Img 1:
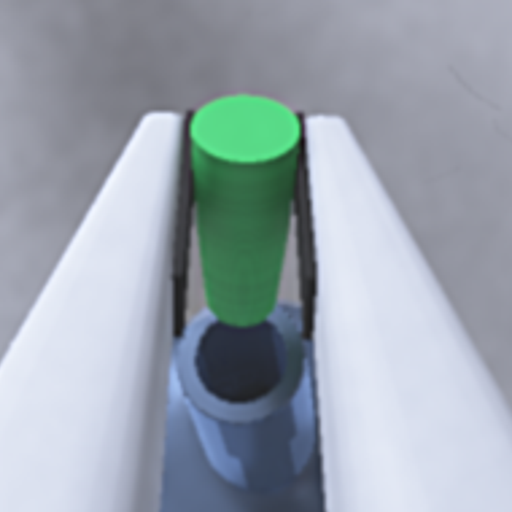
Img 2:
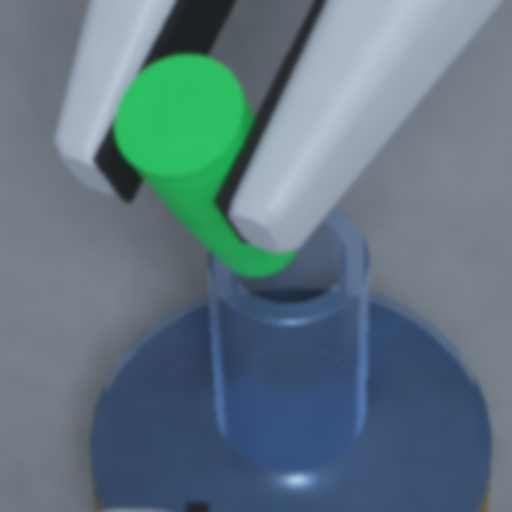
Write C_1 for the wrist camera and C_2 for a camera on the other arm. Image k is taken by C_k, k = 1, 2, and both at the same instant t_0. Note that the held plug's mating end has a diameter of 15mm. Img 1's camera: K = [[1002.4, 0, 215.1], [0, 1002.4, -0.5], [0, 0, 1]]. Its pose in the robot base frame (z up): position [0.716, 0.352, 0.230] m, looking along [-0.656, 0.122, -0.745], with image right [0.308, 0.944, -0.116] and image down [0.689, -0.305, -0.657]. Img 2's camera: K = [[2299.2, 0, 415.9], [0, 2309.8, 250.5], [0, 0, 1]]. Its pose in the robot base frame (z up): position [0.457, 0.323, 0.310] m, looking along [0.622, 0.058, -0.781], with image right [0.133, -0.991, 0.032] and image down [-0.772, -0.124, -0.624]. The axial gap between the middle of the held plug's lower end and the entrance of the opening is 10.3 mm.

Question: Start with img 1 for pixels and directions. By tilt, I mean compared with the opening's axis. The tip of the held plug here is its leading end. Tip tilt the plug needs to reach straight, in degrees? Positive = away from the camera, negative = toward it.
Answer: +17°
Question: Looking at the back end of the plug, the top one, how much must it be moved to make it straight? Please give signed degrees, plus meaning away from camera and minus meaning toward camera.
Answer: -17°
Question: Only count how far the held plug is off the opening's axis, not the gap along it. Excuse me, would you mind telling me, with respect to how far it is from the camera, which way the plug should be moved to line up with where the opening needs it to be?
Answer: Nearer the camera
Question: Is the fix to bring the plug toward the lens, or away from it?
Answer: Toward the lens, 5.3 mm.
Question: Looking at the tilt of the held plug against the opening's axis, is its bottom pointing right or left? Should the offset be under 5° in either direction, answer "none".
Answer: left
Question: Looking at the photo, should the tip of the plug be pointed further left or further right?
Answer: It should be pointed further right.
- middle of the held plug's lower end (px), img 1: (241, 298)
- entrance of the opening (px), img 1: (240, 356)
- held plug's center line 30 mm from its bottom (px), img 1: (244, 153)
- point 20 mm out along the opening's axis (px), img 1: (227, 305)
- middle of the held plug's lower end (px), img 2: (259, 235)
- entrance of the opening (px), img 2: (288, 257)
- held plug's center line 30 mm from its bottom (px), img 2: (190, 132)
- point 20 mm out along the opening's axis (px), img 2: (286, 161)
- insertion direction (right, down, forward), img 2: [-0.03, 0.62, 0.78]
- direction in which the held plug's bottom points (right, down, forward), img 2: [0.21, 0.40, 0.89]
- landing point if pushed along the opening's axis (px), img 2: (260, 283)
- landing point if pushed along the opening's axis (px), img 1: (247, 324)
